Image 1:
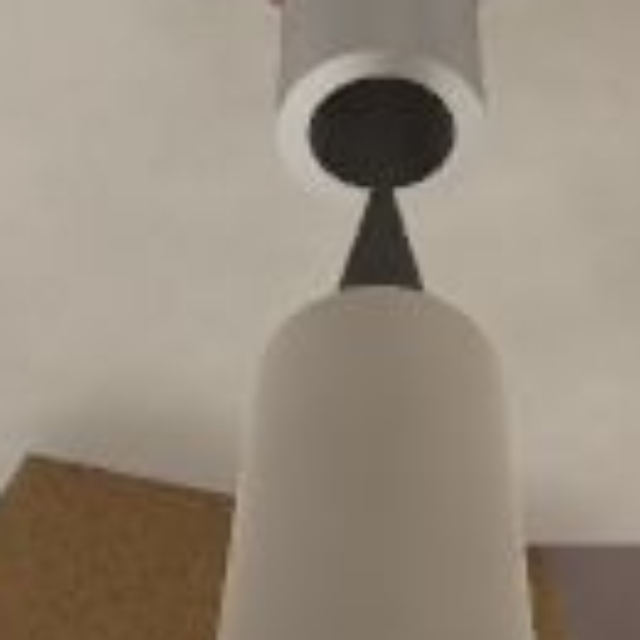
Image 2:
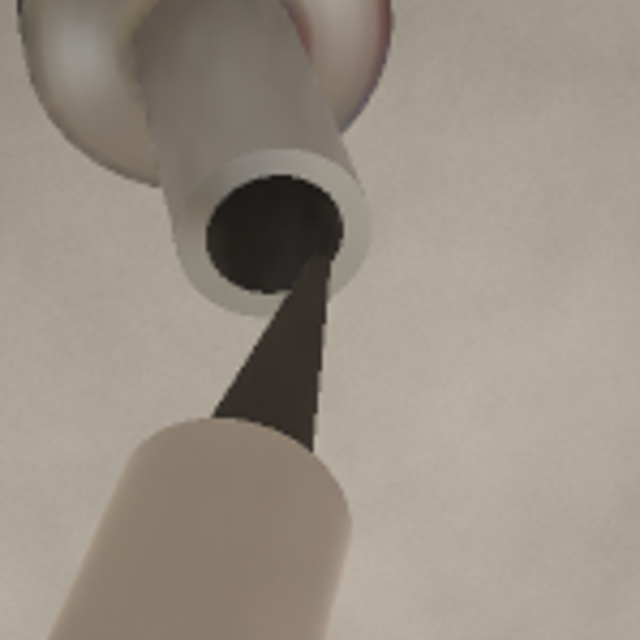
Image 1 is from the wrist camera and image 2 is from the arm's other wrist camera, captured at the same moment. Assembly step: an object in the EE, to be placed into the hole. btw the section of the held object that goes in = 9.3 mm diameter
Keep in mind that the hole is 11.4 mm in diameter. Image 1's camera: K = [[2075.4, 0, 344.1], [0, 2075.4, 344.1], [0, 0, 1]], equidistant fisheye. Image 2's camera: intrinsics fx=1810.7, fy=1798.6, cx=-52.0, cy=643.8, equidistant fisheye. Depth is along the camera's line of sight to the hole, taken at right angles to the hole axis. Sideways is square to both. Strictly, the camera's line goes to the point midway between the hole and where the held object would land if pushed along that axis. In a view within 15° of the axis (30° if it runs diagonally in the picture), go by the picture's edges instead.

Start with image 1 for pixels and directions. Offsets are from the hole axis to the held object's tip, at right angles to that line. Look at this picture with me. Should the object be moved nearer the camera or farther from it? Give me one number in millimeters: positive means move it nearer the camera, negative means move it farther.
+3.1 mm
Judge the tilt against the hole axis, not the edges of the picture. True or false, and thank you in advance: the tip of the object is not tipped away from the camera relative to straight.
False
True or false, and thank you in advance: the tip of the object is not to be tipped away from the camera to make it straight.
True
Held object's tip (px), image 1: x=382, y=196
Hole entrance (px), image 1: x=381, y=134
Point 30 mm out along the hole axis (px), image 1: x=387, y=416
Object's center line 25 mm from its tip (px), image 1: x=380, y=331
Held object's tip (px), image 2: x=319, y=264
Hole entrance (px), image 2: x=274, y=235
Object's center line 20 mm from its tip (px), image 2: x=275, y=394
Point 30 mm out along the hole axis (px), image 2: x=342, y=459
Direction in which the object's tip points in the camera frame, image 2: [0.32, -0.64, 0.70]
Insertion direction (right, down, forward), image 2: [-0.01, -0.69, 0.72]
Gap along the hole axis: 3.7 mm
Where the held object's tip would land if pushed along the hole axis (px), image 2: x=311, y=240
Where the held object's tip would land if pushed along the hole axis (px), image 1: x=381, y=165
